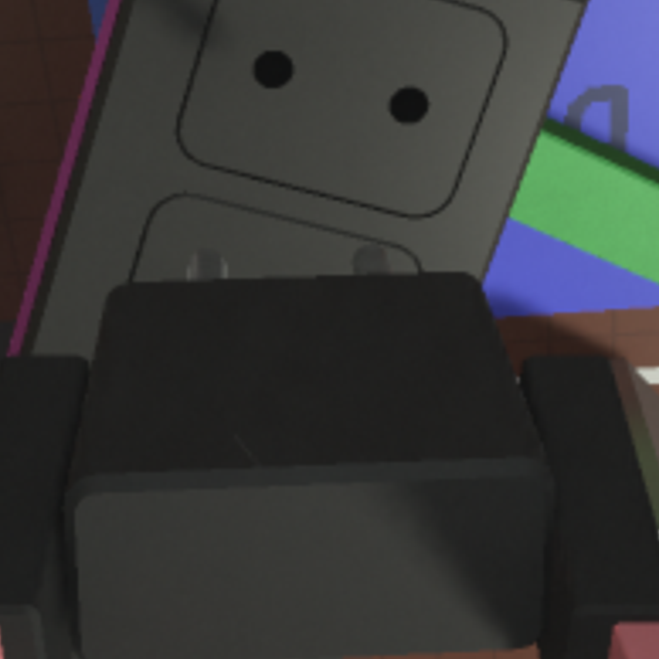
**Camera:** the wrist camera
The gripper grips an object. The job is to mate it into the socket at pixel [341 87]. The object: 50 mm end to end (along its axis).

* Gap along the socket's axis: 24.6 mm
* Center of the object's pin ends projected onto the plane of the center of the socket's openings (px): (279, 166)

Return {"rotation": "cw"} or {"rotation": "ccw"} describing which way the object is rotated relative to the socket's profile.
{"rotation": "ccw"}

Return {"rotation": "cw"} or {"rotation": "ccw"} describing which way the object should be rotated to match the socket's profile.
{"rotation": "cw"}

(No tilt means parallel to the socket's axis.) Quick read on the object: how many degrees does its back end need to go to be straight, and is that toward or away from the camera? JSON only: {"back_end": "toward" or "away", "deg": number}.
{"back_end": "away", "deg": 2}

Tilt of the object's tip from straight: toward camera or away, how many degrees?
Away, 2°

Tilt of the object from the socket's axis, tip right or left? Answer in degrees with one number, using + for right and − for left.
0

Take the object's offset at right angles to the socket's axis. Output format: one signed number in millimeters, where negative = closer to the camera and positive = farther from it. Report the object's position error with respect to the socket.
9.8

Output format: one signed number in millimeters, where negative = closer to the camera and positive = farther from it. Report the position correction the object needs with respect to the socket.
-9.8
